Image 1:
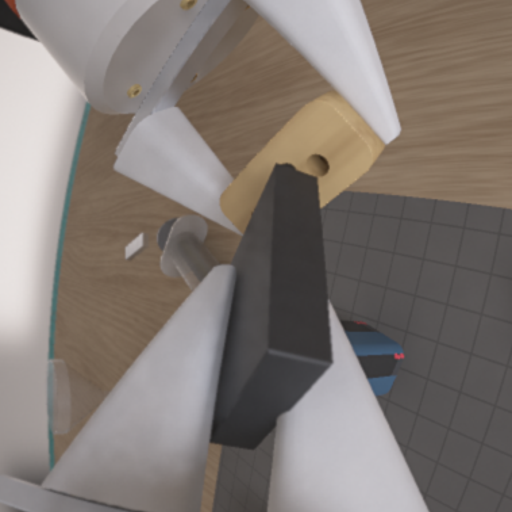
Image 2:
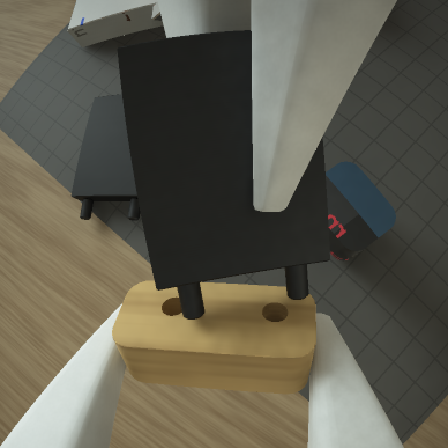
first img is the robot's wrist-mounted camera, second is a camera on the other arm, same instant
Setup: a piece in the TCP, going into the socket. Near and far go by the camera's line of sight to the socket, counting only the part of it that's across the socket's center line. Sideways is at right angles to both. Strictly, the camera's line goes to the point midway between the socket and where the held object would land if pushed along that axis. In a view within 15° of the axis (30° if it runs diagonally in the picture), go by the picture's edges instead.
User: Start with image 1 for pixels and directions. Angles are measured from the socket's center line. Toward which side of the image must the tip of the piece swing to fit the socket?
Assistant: Right

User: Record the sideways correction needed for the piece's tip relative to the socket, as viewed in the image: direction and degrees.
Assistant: Right, 23.3°

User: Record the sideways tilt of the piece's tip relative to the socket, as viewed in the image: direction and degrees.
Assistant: Left, 23.3°

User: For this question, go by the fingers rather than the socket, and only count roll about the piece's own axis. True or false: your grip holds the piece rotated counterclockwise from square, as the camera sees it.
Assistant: False

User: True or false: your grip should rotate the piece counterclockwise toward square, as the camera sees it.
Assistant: True

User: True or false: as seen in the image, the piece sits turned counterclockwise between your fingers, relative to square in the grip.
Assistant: False

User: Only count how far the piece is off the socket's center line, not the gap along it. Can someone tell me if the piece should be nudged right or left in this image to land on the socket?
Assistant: It should be nudged right.

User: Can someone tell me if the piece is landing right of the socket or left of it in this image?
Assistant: It's landing left of it.

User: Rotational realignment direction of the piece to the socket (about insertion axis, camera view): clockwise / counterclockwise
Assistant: clockwise

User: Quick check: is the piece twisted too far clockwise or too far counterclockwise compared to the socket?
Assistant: counterclockwise

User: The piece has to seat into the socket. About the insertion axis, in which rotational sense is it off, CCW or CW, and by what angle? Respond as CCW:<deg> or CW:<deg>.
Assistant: CCW:17.3

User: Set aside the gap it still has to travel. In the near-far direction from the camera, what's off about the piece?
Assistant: It's too far from the camera.

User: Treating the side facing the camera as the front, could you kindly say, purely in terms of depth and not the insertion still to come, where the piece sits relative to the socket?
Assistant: Behind it
